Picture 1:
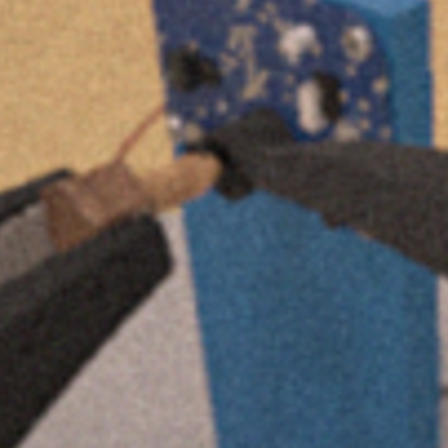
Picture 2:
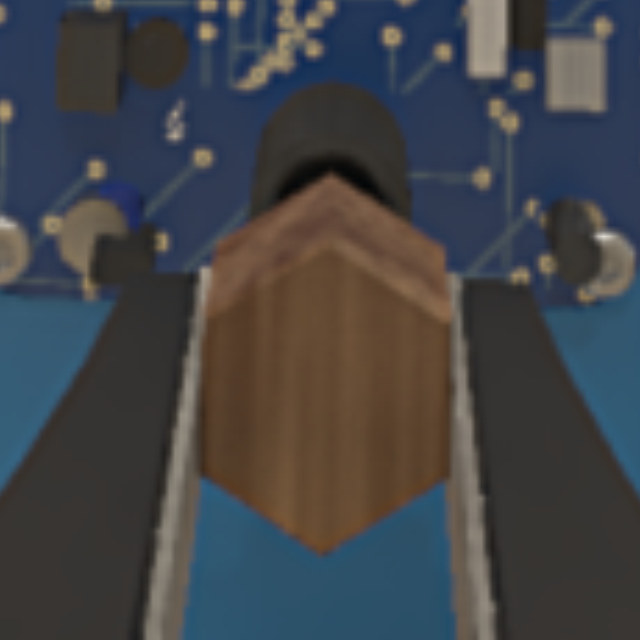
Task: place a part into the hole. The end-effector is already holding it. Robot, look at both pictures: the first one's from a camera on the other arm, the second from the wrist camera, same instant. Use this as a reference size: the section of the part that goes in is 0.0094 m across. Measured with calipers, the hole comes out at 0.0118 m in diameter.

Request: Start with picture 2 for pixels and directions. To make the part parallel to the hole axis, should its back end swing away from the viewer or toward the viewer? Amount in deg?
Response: 3° away
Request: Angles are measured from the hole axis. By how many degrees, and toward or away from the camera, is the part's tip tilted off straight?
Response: 3 degrees, away from the camera.
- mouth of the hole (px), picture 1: (221, 168)
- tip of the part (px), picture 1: (213, 166)
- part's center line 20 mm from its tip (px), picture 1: (141, 198)
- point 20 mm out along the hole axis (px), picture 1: (150, 204)
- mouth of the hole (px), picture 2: (330, 221)
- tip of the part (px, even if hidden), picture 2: (330, 215)
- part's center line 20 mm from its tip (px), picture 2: (328, 297)
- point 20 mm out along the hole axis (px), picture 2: (327, 316)
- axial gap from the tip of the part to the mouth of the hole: 2 mm
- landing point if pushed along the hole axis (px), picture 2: (330, 206)
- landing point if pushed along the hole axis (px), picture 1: (220, 162)
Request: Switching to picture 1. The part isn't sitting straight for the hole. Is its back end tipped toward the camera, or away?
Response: Toward
